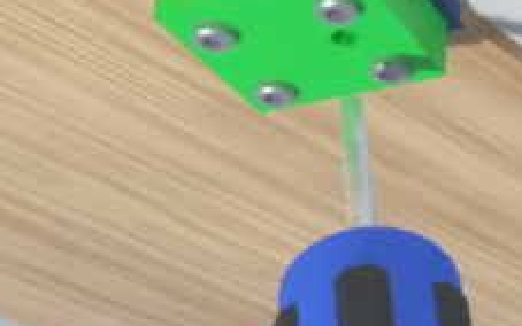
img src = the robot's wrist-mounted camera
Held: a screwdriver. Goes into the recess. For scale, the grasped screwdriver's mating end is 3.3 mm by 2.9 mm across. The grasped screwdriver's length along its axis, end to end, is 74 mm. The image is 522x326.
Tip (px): (350, 103)
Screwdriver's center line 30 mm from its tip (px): (366, 261)
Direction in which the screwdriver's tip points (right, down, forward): [-0.08, -0.72, 0.69]
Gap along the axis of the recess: 9.2 mm
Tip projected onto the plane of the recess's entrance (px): (353, 38)
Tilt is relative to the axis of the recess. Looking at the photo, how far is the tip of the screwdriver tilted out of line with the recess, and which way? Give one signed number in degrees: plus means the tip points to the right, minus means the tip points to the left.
-5°
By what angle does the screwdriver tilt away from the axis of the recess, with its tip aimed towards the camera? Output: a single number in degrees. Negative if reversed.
-27
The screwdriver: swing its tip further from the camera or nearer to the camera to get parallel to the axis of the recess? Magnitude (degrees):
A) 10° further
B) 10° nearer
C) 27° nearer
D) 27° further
C
